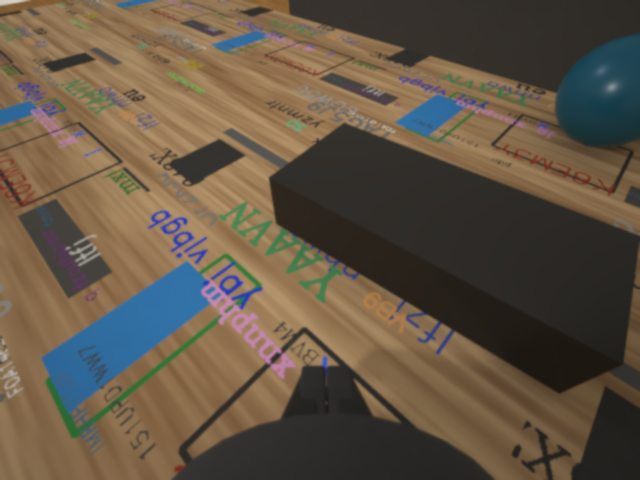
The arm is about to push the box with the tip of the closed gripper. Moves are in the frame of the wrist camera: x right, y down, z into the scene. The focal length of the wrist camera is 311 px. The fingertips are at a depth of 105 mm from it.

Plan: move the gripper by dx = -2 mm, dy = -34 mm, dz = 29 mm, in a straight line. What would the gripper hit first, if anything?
Nothing

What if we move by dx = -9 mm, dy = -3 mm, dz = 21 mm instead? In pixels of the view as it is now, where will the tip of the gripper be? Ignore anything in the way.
(301, 345)

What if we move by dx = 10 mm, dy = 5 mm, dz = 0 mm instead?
(355, 392)

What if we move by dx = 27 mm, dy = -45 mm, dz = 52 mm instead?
(377, 242)
